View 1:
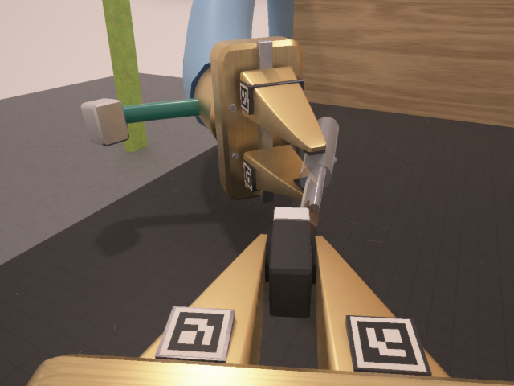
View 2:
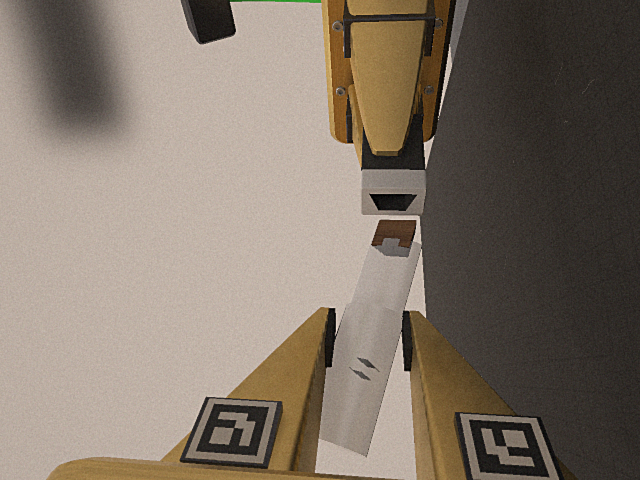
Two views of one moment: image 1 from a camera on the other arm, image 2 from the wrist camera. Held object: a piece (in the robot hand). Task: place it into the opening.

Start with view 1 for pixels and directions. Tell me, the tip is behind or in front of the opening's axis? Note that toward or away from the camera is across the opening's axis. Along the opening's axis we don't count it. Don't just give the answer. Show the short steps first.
View 1: tip at (305, 229), opening at (291, 229)
View 2: tip at (401, 225), opening at (392, 202)
Let g be the gap along the axis, d the offset away from view 1's camera, and s the offset to the right in view 1
s ≈ 6.4 mm
In view 1 it looks 0.1 mm out along the axis: 0.57 g - 0.82 d + 0.03 s = 0.1
In view 2 it looks 8.2 mm out along the axis: 0.74 g + 0.06 d + 0.67 s = 8.2
Solving: g = 5.0 mm, d = 3.6 mm
Final answer: Behind
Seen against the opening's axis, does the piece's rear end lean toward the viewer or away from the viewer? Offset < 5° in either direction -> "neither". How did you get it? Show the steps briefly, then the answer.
Tip at (305, 229)
50 mm back along its center line: (318, 160)
If it were straight, that would be at (303, 179)
The difference has a component of 20.7 px toward the viewer
At about 1.62 px/mm, that's 20.7 / 1.62 = 12.8 mm
Its rear end leans asin(12.8 / 50) = 15° that way, so its tip points away from the viewer
Final answer: Toward
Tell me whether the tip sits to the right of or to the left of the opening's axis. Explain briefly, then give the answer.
Tip at (305, 229), opening at (291, 229)
Gap along the axis ≈ 5.0 mm
Pushed straight in, it lands at (305, 235)
Its miss has a component of 14.5 px to the right
Scale that way ≈ 2.27 px/mm
Offset = 14.5 / 2.27 = 6.4 mm
Final answer: Right
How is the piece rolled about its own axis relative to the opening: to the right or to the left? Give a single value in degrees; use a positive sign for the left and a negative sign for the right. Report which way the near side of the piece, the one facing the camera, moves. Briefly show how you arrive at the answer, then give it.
Across its tip, its midline runs from (298, 226) to (312, 232)
Matched to the opening, that would run from (298, 228) to (313, 230)
So it's rolled about 22° to the right
Final answer: -22
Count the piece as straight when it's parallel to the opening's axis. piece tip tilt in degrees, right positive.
-9
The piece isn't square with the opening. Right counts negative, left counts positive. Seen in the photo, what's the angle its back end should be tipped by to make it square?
9°
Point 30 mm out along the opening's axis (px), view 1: (292, 195)
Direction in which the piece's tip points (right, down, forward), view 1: [-0.23, 0.69, -0.69]
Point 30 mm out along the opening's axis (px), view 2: (393, 272)
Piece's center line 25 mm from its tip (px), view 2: (382, 286)
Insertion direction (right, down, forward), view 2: [0.09, -0.79, 0.61]
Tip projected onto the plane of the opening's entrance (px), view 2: (400, 214)
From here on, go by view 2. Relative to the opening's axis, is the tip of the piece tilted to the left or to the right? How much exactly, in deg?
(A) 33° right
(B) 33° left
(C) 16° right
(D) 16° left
C
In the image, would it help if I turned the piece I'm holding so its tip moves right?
No
